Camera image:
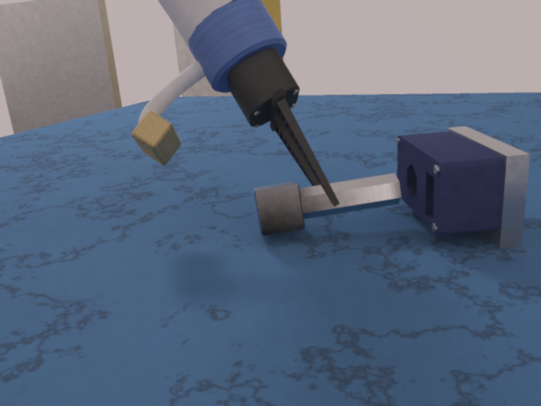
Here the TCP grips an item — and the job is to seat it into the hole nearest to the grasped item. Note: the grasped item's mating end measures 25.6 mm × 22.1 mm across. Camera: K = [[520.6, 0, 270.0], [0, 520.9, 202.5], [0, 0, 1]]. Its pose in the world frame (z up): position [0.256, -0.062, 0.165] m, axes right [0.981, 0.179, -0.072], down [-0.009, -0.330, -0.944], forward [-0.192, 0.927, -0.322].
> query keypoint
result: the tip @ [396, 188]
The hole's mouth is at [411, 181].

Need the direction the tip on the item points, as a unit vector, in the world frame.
[0.96, 0.25, 0.07]
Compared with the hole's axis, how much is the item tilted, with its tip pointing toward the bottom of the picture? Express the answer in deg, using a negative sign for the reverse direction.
-4
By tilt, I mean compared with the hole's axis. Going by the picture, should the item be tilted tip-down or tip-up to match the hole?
tip-down
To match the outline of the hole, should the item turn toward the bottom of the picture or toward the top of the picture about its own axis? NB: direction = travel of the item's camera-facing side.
Down
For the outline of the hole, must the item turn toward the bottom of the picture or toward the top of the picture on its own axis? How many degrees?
Down, 13°
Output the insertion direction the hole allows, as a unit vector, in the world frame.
[0.97, 0.24, 0.00]
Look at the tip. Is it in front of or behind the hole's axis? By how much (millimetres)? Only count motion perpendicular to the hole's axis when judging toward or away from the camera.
Hard to tell from this view: somewhere between 2.0 mm in front and 10.0 mm behind. A closer look or another angle would help.
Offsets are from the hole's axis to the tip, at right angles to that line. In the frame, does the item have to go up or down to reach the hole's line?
It has to go up in the frame.
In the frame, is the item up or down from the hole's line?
It's down from the line in the frame.
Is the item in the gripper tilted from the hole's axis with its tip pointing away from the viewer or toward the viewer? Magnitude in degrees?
0°
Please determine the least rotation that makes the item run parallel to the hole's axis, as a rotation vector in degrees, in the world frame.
[-1, 4, -1]
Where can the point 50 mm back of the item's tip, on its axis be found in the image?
[336, 198]
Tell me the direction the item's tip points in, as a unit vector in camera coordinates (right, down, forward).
[0.99, -0.16, 0.03]
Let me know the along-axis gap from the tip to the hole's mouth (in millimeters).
12.3 mm
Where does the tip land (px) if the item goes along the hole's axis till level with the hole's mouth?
[411, 187]
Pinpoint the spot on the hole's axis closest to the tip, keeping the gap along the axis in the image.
[396, 182]
